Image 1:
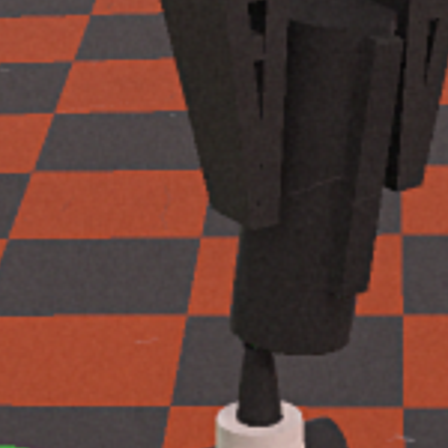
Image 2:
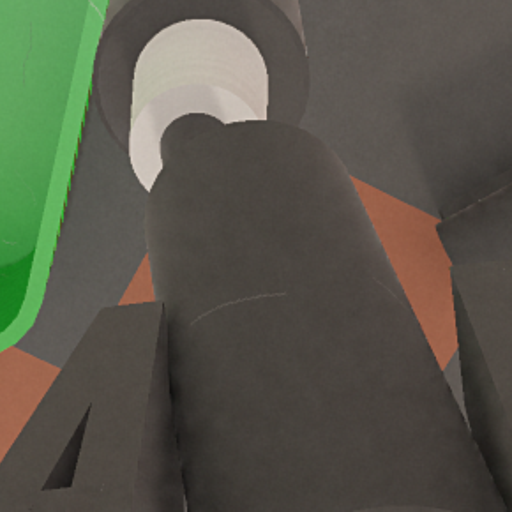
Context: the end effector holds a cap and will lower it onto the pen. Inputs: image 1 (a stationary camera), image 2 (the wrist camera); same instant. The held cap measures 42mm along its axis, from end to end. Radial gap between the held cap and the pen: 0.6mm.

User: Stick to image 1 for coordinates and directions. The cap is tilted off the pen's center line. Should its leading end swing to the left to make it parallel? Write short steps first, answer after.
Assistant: Leading end at (289, 331)
30 mm back along its center line: (318, 105)
If it were straight, that would be at (285, 106)
The difference has a component of 33.3 px to the right
At about 8.42 px/mm, that's 33.3 / 8.42 = 4.0 mm
Its tail end leans asin(4.0 / 30) = 8° that way, so its leading end points to the left
=> No
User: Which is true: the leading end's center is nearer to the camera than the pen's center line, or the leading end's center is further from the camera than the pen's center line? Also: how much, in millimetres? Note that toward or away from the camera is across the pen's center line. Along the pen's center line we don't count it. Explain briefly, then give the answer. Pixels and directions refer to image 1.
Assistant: Image 1: leading end at (289, 331), pen at (257, 344)
Image 2: leading end at (250, 217), pen at (194, 201)
Let g be the gap along the axis, d the offset away from image 1's camera, and s the offset to the right in image 1
s ≈ 4.0 mm
In image 1 it looks 1.5 mm out along the axis: 0.91 g + 0.41 d = 1.5
In image 2 it looks 0.9 mm out along the axis: 0.4 g - 0.85 d + 0.34 s = 0.9
Solving: g = 1.2 mm, d = 1.1 mm
=> Further, 1.1 mm
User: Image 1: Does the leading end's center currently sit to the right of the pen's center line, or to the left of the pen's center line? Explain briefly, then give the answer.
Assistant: Leading end at (289, 331), pen at (257, 344)
Gap along the axis ≈ 1.1 mm
Pushed straight on, it lands at (289, 339)
Its miss has a component of 31.9 px to the right
Scale that way ≈ 8.06 px/mm
Offset = 31.9 / 8.06 = 4.0 mm
=> Right
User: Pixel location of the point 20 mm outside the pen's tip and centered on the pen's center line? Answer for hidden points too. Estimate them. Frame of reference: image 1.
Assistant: (254, 196)
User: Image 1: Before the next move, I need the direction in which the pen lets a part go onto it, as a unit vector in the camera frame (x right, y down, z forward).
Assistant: [0.10, 0.91, 0.41]
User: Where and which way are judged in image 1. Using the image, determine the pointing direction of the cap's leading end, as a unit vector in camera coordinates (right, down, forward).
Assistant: [-0.03, 0.91, 0.42]
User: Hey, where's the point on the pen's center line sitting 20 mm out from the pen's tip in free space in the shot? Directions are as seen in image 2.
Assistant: (187, 339)
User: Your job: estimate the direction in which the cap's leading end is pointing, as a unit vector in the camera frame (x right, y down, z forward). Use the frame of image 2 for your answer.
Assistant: [-0.09, -0.31, 0.95]
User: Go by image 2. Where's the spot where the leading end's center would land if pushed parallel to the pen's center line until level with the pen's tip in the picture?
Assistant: (250, 210)
